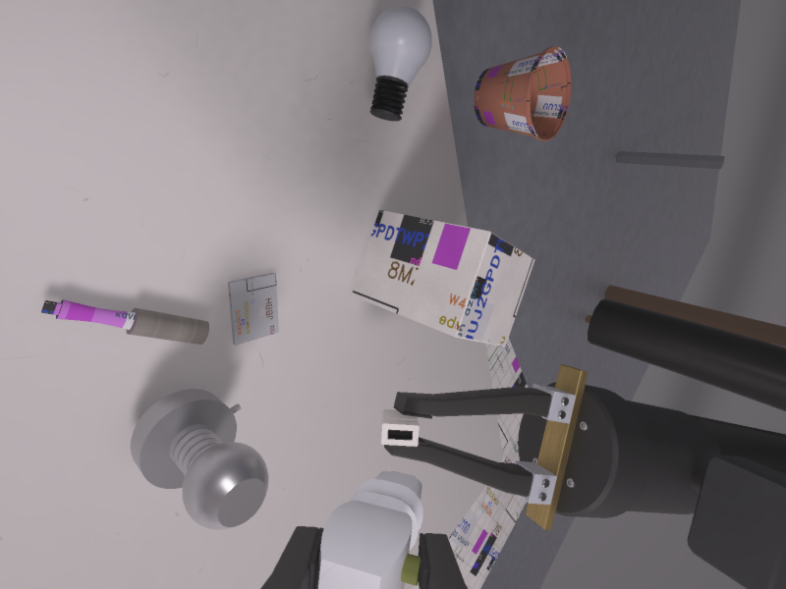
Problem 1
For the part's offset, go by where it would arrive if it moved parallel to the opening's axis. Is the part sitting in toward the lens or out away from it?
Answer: out

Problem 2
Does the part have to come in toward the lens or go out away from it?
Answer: in

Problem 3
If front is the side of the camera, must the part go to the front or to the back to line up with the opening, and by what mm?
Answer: To the front, 7.3 mm.

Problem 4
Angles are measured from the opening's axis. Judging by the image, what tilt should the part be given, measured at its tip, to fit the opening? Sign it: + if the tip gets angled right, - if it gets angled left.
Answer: -15°
